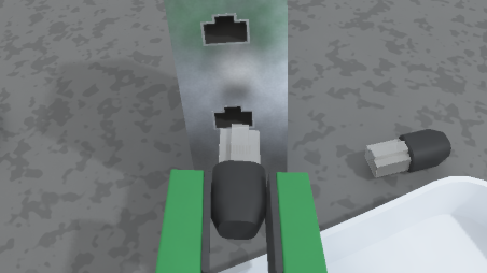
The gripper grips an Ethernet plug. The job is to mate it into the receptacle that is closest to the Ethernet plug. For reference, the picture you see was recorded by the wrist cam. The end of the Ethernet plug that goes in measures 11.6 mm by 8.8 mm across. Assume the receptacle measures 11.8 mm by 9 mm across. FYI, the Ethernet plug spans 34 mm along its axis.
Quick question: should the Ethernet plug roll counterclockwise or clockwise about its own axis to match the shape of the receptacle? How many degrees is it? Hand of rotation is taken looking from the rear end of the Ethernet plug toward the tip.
counterclockwise, 7°
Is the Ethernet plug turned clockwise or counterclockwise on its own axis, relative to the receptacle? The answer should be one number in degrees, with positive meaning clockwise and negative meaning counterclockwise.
7
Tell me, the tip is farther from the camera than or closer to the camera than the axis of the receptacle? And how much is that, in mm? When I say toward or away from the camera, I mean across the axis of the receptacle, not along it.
closer, 3 mm
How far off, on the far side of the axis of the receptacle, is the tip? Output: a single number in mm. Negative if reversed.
-3
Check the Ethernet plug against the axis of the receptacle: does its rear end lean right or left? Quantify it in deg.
left, 1°
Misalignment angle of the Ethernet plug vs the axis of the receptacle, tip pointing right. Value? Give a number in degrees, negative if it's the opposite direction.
1
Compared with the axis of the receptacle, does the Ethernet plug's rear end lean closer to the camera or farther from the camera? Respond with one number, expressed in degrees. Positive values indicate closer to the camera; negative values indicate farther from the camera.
0
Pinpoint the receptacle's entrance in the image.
(233, 119)
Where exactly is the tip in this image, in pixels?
(239, 136)
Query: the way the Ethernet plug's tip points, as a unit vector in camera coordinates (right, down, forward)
[0.04, -0.69, 0.72]
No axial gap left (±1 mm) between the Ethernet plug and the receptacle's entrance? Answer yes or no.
no
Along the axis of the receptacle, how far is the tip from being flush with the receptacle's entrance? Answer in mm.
10 mm
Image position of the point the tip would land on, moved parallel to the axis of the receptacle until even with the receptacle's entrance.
(238, 113)
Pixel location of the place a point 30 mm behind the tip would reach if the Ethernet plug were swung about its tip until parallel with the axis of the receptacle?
(240, 218)
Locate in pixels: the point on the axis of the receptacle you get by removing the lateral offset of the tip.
(234, 142)
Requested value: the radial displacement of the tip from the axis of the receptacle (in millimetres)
3 mm
